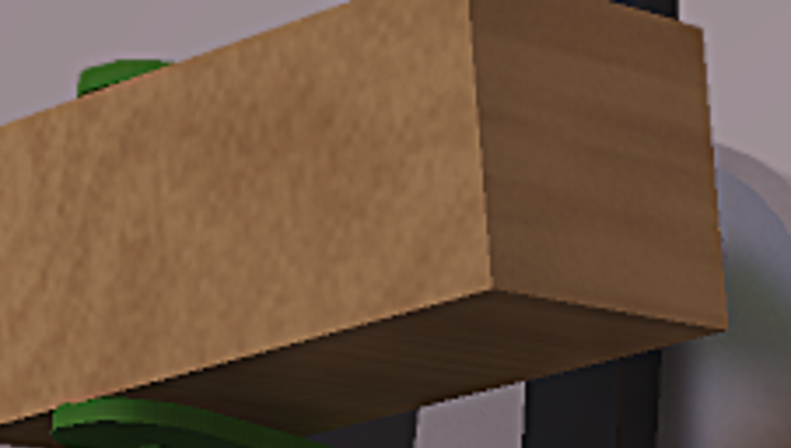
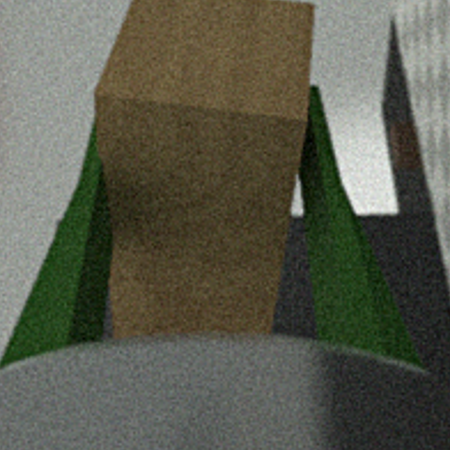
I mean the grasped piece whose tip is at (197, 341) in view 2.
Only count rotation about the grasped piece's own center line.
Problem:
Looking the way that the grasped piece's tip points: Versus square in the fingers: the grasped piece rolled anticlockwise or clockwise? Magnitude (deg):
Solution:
clockwise, 8°
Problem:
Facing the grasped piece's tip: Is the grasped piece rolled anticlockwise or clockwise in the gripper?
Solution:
anticlockwise
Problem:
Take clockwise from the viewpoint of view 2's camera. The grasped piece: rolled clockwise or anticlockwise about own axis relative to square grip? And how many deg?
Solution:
clockwise, 8°
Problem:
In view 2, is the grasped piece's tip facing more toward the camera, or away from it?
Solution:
away
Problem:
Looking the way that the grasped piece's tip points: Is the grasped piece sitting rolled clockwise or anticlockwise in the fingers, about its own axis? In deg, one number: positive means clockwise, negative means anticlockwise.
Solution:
8
